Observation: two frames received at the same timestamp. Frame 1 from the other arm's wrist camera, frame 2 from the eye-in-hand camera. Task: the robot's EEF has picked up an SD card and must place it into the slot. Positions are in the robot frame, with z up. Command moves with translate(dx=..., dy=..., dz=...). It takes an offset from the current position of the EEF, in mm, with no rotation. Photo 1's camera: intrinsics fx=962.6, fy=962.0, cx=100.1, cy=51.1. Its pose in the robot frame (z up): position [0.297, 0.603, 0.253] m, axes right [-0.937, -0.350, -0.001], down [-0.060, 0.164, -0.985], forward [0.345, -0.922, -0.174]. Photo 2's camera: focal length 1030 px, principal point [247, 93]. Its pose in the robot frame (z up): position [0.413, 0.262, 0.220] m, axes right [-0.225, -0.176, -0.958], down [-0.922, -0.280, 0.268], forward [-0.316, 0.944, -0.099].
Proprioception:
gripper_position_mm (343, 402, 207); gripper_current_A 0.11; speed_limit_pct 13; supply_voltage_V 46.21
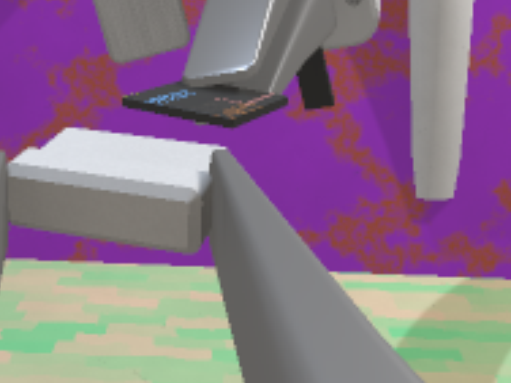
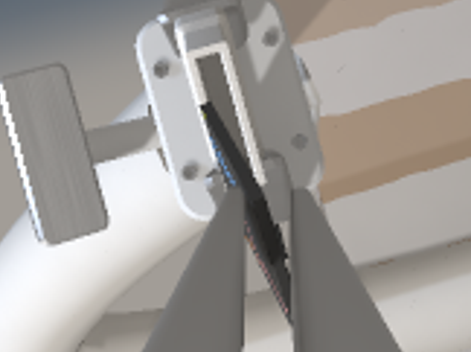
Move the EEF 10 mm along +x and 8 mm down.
translate(dx=10, dy=0, dz=-8)
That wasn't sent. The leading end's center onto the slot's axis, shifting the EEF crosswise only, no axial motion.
translate(dx=0, dy=0, dz=-2)
